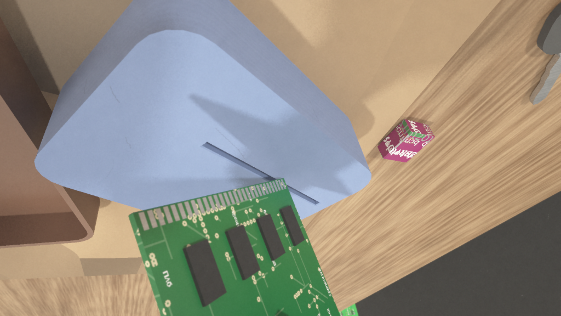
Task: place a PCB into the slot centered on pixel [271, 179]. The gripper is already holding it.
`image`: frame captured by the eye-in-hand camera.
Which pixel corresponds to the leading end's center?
(229, 190)
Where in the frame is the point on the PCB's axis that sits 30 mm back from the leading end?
(269, 296)
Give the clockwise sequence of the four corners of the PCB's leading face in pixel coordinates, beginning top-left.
(132, 213), (137, 211), (282, 178), (278, 179)
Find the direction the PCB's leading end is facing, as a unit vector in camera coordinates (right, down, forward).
[-0.38, -0.91, 0.15]
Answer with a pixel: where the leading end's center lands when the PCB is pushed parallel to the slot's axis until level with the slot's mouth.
(225, 146)
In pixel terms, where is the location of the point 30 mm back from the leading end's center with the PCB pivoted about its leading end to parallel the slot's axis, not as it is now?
(237, 305)
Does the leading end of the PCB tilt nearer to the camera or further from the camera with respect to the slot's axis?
nearer
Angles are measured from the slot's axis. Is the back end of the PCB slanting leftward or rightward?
It slants rightward.
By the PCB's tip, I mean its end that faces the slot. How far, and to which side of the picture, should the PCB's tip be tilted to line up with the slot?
14° to the right
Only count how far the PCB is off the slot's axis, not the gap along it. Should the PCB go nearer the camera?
No
